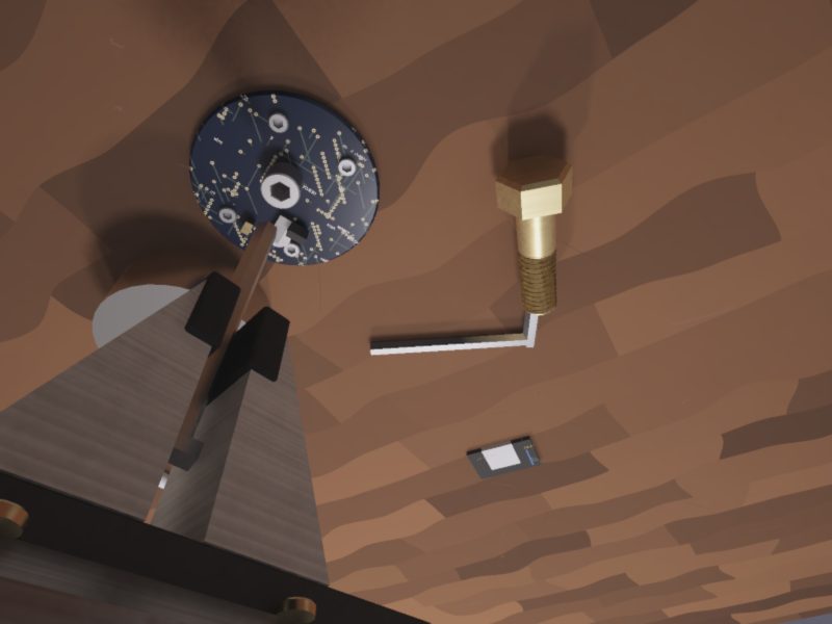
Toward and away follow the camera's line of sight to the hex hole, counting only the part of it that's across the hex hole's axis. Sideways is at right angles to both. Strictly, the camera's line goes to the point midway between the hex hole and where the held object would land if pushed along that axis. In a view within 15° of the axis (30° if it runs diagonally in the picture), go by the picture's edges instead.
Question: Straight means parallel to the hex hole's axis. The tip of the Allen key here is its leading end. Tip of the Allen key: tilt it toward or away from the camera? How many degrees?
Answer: Away, 3°
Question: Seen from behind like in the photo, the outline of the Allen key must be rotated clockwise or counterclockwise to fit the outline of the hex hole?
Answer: counterclockwise
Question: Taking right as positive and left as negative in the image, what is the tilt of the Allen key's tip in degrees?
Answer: 2°
